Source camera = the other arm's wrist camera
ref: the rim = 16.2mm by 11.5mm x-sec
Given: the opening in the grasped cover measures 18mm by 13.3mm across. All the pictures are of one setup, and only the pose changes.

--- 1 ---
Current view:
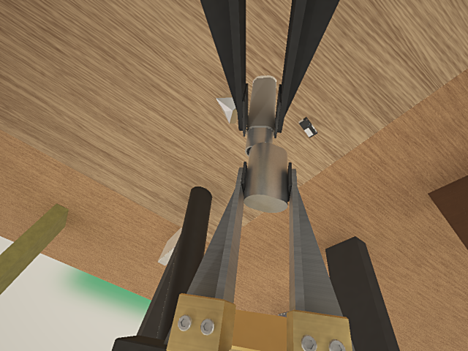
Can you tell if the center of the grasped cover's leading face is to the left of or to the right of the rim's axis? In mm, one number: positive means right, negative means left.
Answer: 5.9

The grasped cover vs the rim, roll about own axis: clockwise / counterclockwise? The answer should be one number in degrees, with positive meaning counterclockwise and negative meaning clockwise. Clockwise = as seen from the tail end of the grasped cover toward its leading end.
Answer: -29.2

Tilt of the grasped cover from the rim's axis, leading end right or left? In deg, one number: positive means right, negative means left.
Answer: 0.0

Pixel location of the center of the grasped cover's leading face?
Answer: (268, 153)

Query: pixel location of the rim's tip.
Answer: (258, 152)

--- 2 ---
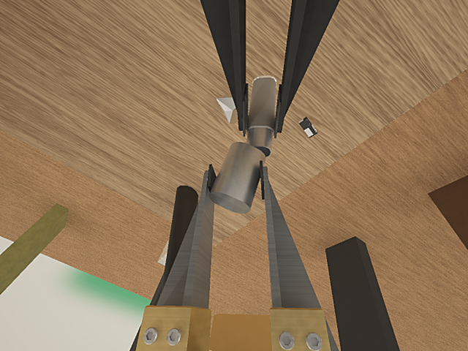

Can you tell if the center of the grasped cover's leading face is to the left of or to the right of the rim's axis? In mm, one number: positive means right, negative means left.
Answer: -6.3

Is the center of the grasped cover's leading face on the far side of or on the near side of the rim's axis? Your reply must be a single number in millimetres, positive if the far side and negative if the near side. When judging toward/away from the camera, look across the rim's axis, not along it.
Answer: -0.6

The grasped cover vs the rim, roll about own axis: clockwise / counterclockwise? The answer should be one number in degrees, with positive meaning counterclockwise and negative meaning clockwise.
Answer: -28.7

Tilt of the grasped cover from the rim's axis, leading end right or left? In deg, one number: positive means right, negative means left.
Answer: 10.9

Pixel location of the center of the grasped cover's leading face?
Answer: (247, 154)

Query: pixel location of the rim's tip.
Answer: (258, 152)

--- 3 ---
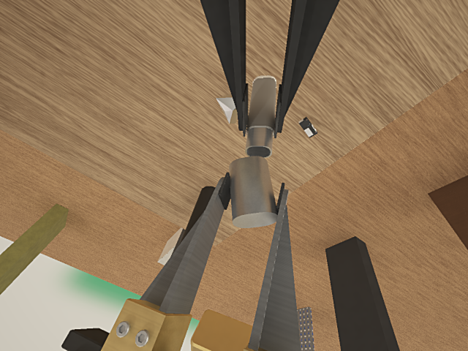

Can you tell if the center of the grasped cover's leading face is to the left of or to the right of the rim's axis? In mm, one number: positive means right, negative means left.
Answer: -5.1

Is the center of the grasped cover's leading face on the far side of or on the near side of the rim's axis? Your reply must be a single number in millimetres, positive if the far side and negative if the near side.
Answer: 0.7

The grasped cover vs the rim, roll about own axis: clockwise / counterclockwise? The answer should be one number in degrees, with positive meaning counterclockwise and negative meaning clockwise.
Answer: 2.6

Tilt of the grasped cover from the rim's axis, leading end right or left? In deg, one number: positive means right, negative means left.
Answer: -11.3

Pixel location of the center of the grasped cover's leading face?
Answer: (248, 166)

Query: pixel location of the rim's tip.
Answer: (258, 152)

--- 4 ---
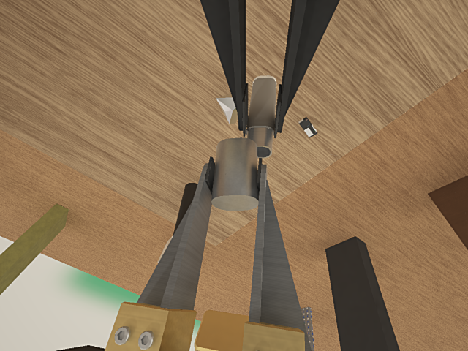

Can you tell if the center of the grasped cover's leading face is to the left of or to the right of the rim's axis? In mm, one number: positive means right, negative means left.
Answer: -12.6

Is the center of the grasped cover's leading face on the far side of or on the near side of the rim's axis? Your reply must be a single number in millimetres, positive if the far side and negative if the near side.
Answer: -7.8

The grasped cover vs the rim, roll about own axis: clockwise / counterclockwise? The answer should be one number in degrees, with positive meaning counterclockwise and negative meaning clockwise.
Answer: 0.0

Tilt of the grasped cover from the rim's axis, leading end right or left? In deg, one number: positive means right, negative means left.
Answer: -5.6

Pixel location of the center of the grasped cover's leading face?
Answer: (236, 148)

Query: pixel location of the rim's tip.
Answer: (258, 152)
